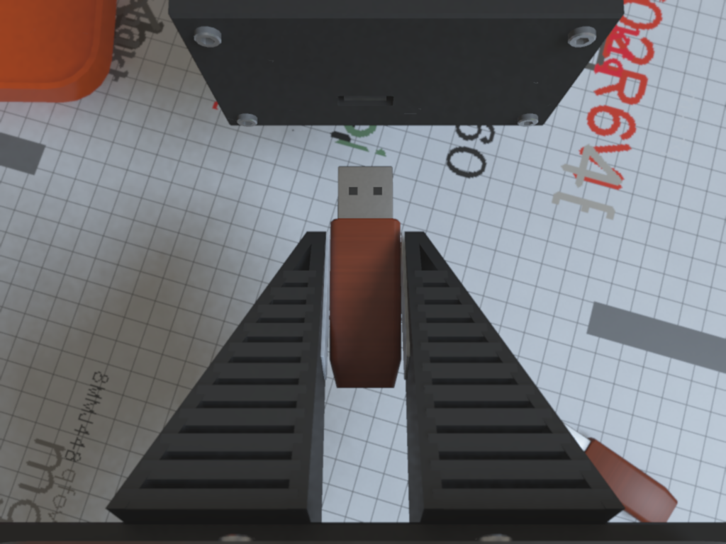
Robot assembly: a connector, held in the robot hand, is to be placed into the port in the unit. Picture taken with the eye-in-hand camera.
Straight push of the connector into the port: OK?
Yes. It's lined up and straight, so push it straight in.
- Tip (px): (365, 168)
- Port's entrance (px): (365, 101)
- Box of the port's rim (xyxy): [336, 96, 393, 105]
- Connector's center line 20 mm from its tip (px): (365, 257)
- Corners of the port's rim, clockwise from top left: (336, 96), (393, 96), (392, 105), (337, 105)
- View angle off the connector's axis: 72°
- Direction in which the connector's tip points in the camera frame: [0.00, -0.99, 0.15]
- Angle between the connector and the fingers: 26°
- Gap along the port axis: 16 mm
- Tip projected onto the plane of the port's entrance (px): (365, 101)
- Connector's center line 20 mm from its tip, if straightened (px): (365, 257)
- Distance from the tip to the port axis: 0 mm
